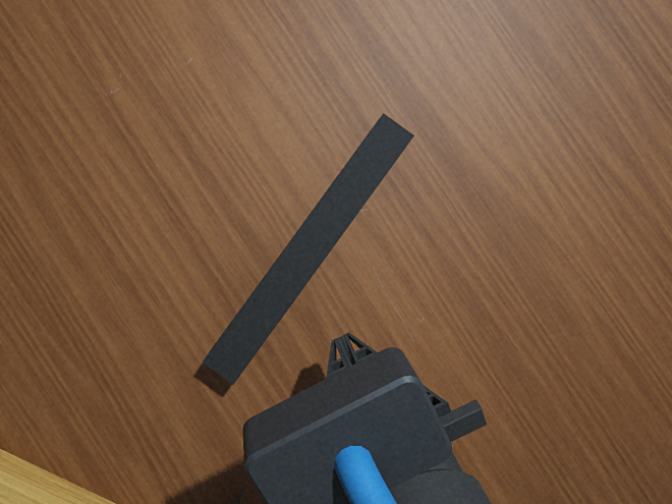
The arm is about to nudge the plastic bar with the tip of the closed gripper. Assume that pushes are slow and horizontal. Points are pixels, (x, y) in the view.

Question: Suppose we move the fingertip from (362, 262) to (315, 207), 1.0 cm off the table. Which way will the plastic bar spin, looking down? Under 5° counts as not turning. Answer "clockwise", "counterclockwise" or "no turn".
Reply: counterclockwise
